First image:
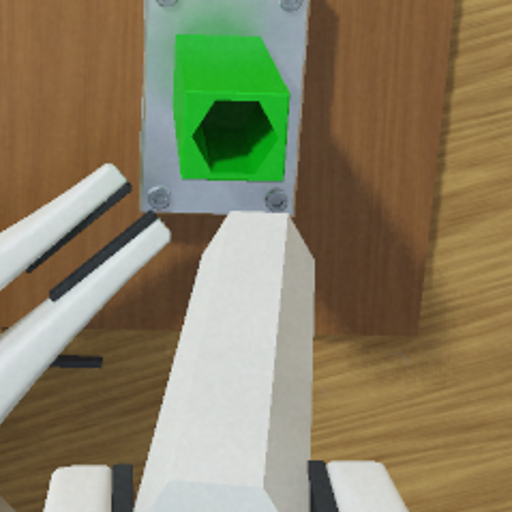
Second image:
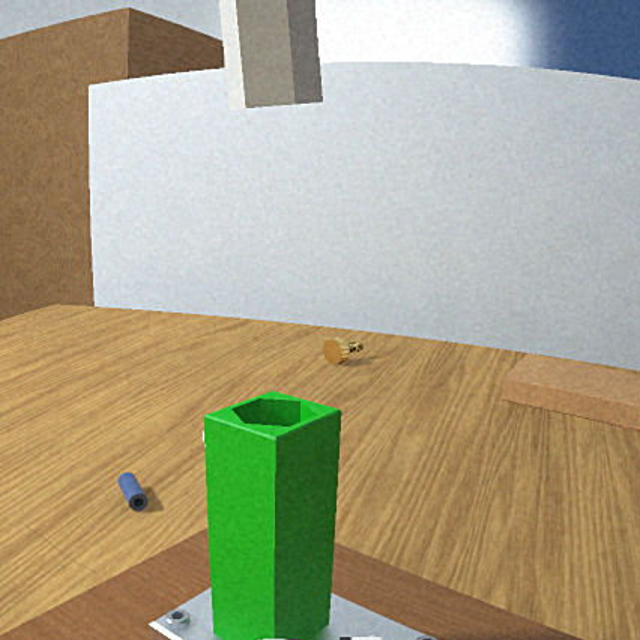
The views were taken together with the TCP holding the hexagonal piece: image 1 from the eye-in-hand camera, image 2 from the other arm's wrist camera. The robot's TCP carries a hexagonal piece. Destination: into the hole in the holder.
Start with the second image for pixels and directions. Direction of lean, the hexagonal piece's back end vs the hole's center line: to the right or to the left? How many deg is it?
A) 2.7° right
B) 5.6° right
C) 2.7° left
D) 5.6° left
D

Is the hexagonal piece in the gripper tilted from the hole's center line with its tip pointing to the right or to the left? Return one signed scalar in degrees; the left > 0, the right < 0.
-5.6

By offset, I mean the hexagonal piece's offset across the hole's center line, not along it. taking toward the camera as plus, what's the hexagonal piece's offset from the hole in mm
+1.9 mm

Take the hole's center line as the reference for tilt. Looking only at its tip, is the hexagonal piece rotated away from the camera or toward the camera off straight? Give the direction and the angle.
Away from the camera, 7.4°

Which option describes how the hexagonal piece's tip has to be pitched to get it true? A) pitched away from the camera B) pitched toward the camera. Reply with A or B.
B

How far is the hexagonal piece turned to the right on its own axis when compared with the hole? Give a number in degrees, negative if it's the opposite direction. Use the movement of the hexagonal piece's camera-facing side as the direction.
2.3

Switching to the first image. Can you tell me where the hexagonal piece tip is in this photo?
(258, 258)

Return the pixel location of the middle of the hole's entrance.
(235, 137)

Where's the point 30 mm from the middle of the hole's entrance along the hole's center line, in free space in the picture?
(248, 183)

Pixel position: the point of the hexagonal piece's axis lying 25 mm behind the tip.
(248, 327)

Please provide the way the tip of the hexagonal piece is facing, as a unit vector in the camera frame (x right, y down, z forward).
[0.14, -0.28, 0.95]

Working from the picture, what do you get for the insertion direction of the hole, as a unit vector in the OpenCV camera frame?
[-0.02, -0.28, 0.96]

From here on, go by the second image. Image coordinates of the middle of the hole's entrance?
(273, 411)

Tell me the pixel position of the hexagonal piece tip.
(275, 105)

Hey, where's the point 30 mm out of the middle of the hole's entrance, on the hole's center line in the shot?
(275, 273)

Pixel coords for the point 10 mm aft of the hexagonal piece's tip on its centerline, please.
(271, 56)

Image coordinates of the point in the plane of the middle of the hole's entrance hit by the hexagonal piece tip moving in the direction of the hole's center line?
(271, 414)

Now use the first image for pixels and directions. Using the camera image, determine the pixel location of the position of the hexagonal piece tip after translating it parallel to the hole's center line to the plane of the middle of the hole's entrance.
(227, 141)
